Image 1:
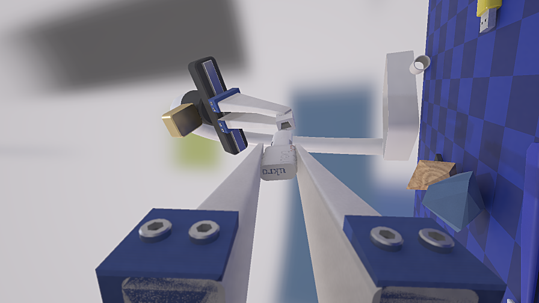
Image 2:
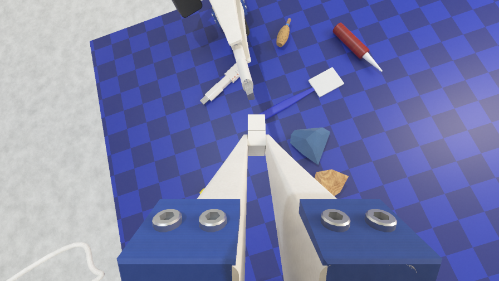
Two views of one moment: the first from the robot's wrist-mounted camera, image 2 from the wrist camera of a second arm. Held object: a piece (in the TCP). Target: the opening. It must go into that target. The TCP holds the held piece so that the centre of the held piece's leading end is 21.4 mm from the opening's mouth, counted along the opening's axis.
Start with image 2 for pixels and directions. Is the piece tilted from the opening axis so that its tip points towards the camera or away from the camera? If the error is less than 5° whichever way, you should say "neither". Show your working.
Tip at [250, 96]
50 mm back along its center line: [239, 54]
If it were straight, that would be at [250, 52]
The difference has a component of 0.8 px away from the camera
At about 0.97 px/mm, that's 0.8 / 0.97 = 0.8 mm
Its rear end leans asin(0.8 / 50) = 1° that way, so its tip points towards the camera
Answer: neither

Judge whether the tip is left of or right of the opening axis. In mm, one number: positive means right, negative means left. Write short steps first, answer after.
Tip at [250, 96], opening at [256, 121]
Gap along the axis ≈ 21.4 mm
Pushed straight in, it lands at [250, 120]
Its miss has a component of 5.1 px left
Scale that way ≈ 1.41 px/mm
Offset = 5.1 / 1.41 = 3.6 mm
Answer: -3.6

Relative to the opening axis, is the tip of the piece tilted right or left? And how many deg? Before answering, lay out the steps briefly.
Tip at [250, 96]
50 mm back along its center line: [239, 54]
If it were straight, that would be at [250, 52]
The difference has a component of 11.5 px left
At about 1.15 px/mm, that's 11.5 / 1.15 = 10.0 mm
Its rear end leans asin(10.0 / 50) = 12° that way, so its tip points right
Answer: 12° right

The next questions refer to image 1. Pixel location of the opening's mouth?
[285, 125]

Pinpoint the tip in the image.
[283, 132]

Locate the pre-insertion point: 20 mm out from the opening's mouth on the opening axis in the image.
[285, 134]

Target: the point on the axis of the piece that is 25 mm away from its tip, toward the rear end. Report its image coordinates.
[282, 139]

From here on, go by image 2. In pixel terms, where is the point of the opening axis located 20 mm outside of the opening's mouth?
[255, 99]

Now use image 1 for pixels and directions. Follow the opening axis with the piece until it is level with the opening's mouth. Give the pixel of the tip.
[283, 122]
